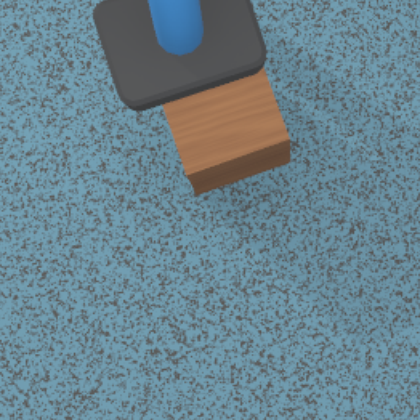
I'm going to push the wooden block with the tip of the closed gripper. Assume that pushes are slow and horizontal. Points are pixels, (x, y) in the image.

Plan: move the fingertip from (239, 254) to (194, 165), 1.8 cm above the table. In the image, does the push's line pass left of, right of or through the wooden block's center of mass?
Left of it

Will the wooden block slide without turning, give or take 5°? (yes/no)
no
